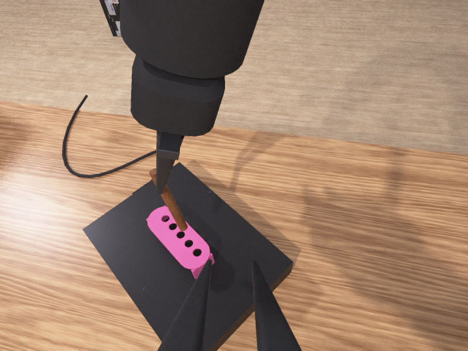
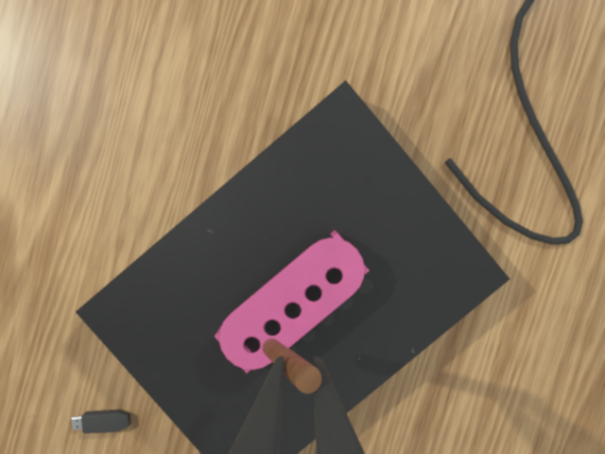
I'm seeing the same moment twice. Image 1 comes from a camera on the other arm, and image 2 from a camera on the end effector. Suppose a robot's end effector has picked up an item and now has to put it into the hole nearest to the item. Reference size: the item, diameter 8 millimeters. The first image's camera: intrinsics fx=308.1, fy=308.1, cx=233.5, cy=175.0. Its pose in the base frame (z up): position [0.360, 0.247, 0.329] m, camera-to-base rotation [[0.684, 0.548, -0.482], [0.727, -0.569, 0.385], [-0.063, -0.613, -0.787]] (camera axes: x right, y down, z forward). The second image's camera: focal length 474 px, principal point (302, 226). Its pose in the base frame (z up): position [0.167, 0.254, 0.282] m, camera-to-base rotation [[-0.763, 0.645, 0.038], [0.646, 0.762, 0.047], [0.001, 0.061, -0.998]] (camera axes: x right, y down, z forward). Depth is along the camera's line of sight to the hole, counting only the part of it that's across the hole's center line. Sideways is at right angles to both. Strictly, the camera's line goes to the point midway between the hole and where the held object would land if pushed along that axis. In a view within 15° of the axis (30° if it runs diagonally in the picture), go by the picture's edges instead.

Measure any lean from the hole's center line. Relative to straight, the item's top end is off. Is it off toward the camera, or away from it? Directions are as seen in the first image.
away
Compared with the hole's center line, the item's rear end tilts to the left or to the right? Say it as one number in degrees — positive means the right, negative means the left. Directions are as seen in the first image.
-4.4
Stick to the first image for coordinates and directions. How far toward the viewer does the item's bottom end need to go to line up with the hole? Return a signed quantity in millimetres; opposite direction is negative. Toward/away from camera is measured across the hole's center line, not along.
1.1
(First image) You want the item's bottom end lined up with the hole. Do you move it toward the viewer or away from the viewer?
Toward
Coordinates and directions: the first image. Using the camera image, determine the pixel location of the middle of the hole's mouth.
(188, 243)
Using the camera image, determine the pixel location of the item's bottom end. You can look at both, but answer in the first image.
(183, 227)
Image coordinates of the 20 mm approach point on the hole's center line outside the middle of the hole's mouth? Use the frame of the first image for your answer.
(185, 233)
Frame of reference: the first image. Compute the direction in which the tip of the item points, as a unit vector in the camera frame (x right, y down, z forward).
[0.24, 0.75, 0.62]
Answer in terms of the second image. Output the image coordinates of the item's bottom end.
(271, 347)
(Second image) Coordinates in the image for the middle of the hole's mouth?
(272, 328)
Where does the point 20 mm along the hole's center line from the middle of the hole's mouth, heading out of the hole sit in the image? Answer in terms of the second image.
(269, 340)
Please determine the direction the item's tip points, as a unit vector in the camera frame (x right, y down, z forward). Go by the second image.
[-0.22, 0.11, 0.97]
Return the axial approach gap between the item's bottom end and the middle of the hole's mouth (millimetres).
29.0 mm
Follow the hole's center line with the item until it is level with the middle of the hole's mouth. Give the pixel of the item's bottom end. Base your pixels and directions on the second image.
(275, 329)
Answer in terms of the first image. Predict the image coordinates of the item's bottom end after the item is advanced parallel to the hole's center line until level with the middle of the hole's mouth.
(189, 241)
